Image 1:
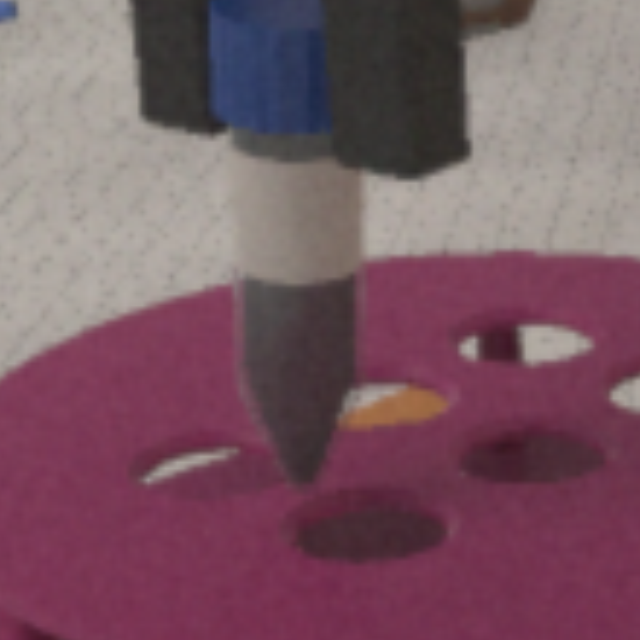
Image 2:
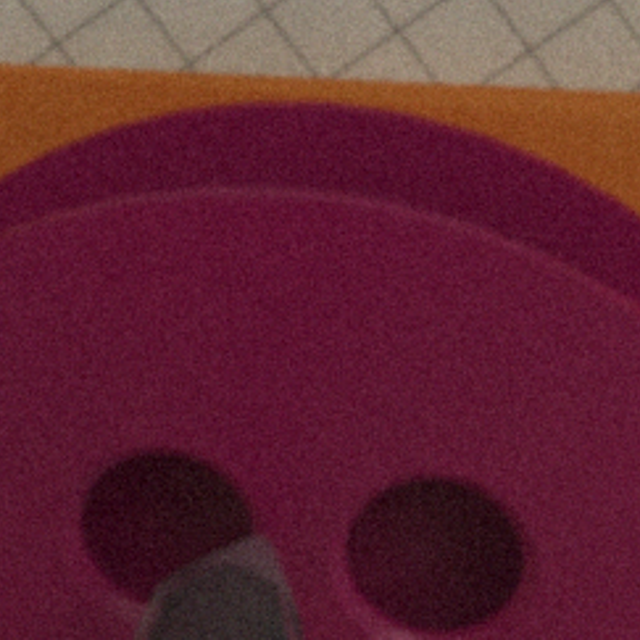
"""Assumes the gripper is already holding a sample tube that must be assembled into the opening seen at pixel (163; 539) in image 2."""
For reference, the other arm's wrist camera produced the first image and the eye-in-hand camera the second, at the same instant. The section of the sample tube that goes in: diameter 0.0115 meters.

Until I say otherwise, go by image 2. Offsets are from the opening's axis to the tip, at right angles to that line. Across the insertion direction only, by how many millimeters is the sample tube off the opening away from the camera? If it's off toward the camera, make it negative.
-2.8 mm

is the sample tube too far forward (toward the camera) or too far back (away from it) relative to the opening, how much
too far forward, 2.8 mm

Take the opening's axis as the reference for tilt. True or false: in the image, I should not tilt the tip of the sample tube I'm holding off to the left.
False
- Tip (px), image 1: (302, 486)
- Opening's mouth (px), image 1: (369, 523)
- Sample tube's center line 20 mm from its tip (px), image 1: (299, 283)
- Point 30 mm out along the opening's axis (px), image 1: (349, 206)
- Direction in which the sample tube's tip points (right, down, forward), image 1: [-0.02, 0.92, 0.39]
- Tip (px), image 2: (257, 552)
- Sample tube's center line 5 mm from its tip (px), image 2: (242, 589)
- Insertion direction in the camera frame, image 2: [0.10, -0.27, 0.96]
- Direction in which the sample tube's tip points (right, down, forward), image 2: [0.17, -0.26, 0.95]
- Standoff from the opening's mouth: 1.8 mm
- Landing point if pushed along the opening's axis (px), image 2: (261, 539)
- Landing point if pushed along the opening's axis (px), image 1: (304, 504)
